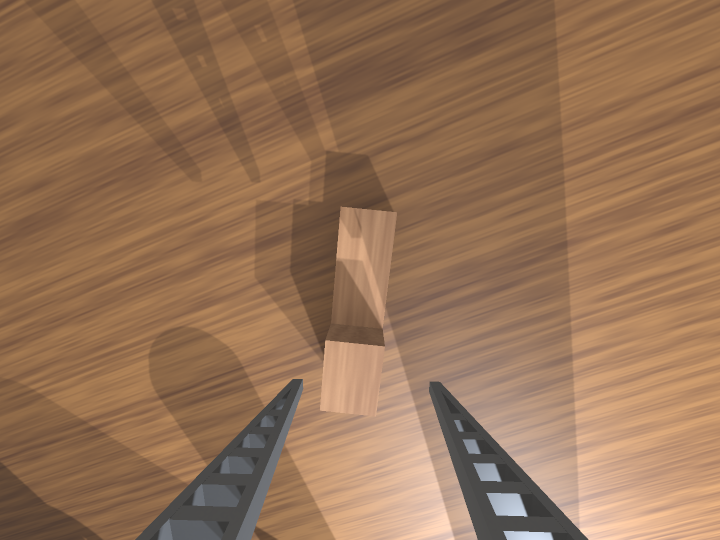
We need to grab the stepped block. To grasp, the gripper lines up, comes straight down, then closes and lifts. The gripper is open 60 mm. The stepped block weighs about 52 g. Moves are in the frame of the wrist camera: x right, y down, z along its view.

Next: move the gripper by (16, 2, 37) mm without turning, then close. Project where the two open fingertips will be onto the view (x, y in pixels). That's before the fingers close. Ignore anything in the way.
(341, 360) and (438, 362)

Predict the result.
A finger hits the stepped block on the way in.

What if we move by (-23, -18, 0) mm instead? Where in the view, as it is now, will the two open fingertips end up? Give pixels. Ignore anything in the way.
(255, 346) and (380, 348)

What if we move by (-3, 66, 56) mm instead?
(316, 444) and (403, 447)

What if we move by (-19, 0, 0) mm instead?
(263, 384) and (388, 386)
